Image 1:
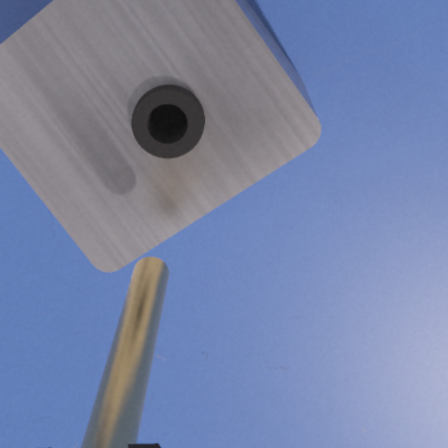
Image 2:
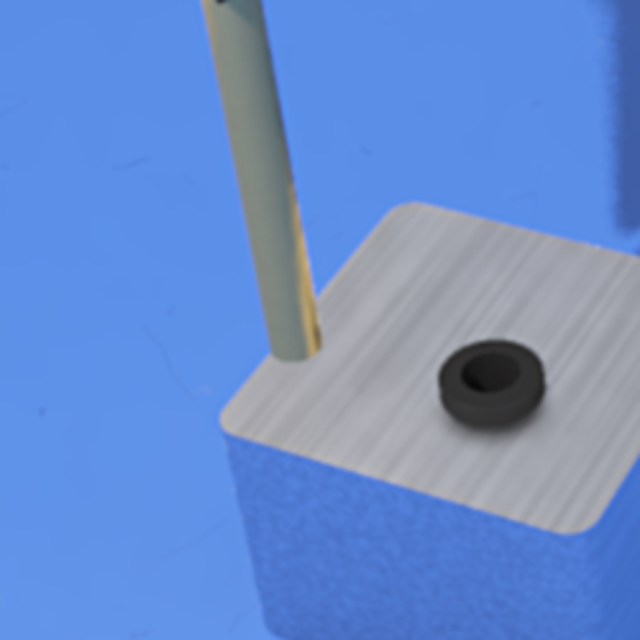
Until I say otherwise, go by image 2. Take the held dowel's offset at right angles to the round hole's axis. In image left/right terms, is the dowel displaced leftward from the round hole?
Yes

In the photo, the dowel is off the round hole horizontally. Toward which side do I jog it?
The right side

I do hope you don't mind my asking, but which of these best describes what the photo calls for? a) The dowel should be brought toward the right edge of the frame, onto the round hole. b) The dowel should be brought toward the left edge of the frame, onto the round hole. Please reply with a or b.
a

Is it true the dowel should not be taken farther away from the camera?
No

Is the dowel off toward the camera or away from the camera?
toward the camera

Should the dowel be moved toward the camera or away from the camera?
away from the camera
